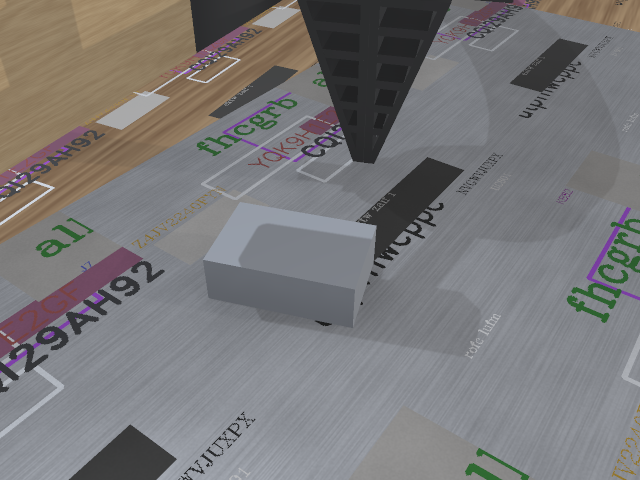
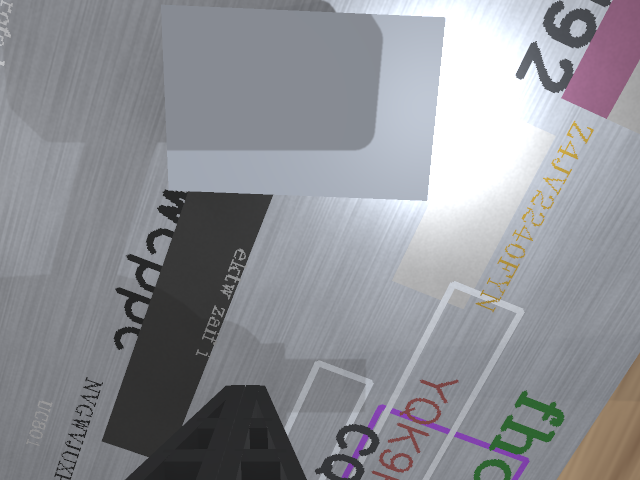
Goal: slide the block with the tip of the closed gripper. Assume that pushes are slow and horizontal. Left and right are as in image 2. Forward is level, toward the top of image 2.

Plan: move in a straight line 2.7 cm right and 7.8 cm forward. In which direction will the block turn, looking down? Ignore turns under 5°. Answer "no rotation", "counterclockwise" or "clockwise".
counterclockwise

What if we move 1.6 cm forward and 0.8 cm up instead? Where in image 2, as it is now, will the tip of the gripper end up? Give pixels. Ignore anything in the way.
[238, 366]
